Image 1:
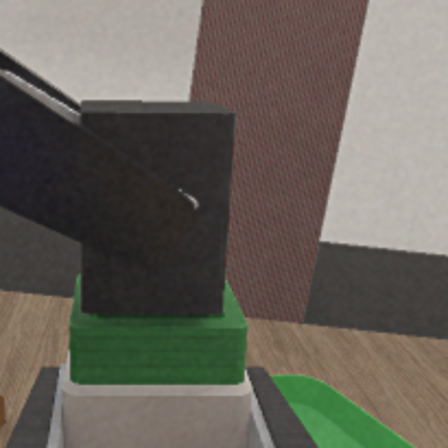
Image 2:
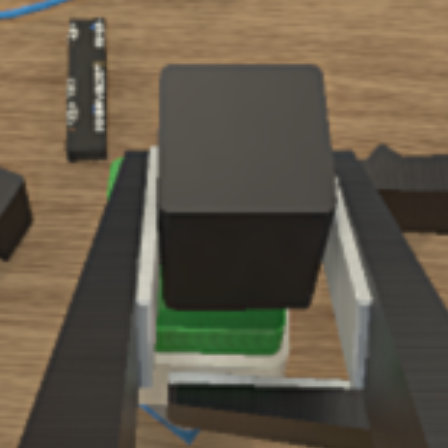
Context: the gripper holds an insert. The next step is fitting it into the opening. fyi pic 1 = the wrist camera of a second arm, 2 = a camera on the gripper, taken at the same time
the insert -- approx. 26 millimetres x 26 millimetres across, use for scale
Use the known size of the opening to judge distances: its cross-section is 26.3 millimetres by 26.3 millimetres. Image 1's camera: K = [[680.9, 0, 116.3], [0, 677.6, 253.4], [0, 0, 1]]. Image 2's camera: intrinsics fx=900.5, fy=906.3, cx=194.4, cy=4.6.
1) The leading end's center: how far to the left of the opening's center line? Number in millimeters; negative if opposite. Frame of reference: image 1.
1
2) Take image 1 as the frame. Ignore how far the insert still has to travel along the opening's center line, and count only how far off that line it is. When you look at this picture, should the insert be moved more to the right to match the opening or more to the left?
right
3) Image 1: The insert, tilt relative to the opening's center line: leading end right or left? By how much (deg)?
left, 1°
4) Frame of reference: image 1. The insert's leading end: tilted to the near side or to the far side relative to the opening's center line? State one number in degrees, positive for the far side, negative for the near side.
1
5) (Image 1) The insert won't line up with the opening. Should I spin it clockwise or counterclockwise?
Spin it 2° clockwise.
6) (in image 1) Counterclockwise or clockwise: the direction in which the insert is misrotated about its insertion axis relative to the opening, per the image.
counterclockwise
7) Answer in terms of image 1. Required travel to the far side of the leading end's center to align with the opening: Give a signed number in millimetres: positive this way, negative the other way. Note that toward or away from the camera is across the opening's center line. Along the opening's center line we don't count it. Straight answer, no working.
8
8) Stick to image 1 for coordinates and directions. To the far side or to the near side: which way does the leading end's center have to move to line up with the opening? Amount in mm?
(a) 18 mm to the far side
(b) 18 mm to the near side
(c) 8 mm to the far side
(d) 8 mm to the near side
c
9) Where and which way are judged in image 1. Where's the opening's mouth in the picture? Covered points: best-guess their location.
[154, 295]
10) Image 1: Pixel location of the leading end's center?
[147, 289]
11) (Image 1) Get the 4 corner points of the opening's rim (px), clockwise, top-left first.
[93, 276], [208, 276], [226, 319], [89, 319]
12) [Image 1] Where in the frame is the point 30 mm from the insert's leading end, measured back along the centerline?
[151, 137]
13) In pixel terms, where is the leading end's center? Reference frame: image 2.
[235, 239]
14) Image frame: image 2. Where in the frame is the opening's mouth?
[193, 238]
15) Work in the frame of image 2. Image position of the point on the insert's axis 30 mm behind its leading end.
[242, 153]
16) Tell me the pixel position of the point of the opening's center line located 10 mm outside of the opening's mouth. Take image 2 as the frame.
[192, 214]
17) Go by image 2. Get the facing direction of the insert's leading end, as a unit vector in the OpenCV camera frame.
[0.00, 0.65, 0.76]
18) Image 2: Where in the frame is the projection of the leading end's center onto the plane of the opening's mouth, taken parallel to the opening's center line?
[234, 249]
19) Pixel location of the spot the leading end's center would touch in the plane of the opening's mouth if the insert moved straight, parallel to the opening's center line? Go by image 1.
[146, 309]
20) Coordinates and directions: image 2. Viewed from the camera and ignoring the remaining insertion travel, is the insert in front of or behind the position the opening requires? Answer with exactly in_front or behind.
in_front
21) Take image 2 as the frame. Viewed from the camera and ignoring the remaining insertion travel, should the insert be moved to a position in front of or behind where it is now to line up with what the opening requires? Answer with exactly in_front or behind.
behind
